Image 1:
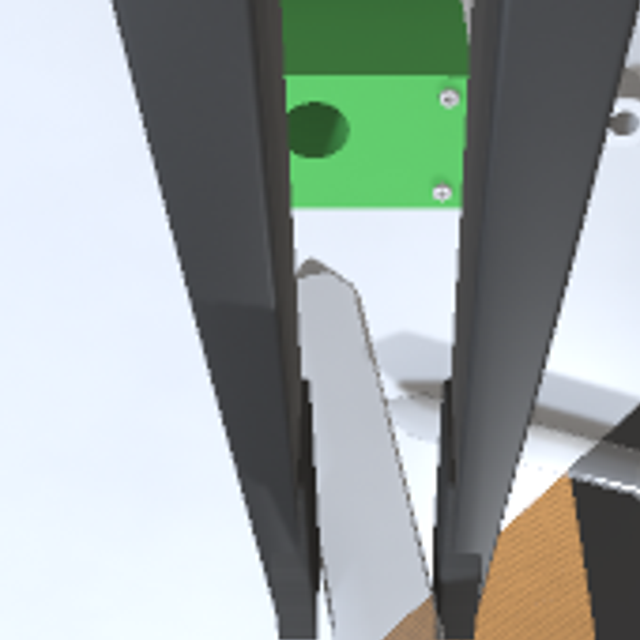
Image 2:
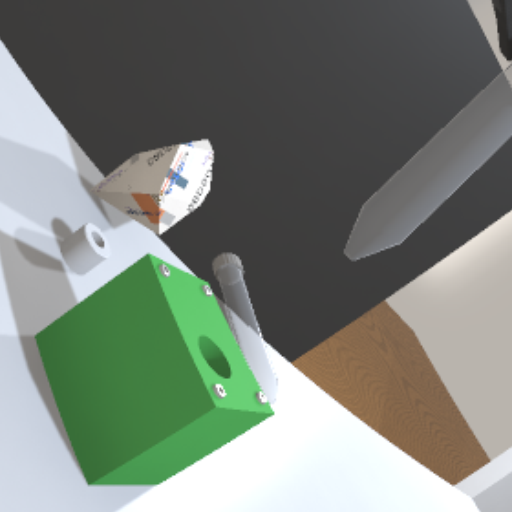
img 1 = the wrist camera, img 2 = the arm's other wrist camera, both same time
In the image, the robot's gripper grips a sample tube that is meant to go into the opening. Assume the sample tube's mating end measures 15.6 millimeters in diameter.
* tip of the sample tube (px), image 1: [310, 266]
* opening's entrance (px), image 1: [314, 130]
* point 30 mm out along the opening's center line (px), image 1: [314, 211]
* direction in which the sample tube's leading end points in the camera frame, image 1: [-0.15, -0.72, 0.68]
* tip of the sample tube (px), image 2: [348, 256]
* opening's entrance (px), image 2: [214, 356]
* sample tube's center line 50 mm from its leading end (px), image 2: [469, 140]
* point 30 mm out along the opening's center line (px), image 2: [286, 309]
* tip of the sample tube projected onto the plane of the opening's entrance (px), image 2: [201, 355]
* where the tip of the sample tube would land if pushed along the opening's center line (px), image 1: [311, 101]
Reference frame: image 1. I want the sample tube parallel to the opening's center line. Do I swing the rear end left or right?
left
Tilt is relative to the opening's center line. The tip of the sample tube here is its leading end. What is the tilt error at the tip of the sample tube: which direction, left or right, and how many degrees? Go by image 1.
Left, 7°
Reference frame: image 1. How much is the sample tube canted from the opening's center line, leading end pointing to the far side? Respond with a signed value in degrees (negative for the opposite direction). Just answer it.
7
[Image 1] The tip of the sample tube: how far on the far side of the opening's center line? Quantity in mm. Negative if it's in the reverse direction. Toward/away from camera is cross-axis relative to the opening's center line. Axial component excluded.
-8
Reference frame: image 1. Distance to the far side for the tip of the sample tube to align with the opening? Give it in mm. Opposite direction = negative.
8
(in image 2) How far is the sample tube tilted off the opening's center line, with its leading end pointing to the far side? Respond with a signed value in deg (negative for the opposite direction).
4
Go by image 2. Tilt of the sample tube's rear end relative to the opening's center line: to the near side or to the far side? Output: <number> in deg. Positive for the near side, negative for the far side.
4
